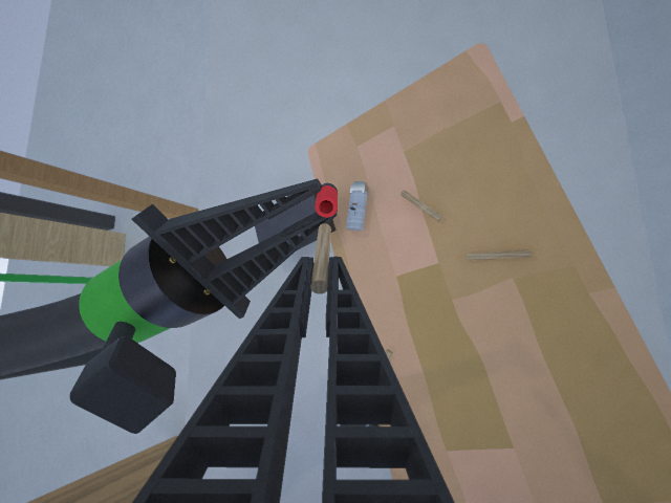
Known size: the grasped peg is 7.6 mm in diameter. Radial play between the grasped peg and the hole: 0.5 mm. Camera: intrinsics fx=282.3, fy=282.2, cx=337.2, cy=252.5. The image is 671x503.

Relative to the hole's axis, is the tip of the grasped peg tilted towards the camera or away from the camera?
Away
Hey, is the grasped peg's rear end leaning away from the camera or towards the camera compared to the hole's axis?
Towards
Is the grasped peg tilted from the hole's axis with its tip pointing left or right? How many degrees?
0 deg
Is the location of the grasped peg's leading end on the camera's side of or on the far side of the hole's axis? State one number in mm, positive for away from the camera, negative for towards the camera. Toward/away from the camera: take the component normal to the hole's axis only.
12.2
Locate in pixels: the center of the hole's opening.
(326, 207)
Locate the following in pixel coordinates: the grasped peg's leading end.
(324, 229)
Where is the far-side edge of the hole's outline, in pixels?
(325, 213)
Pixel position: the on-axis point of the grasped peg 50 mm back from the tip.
(320, 278)
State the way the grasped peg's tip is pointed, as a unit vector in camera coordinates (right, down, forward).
[0.00, -0.51, 0.86]
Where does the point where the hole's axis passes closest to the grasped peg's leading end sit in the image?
(325, 210)
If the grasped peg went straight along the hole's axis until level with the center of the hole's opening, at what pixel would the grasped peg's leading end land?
(325, 225)
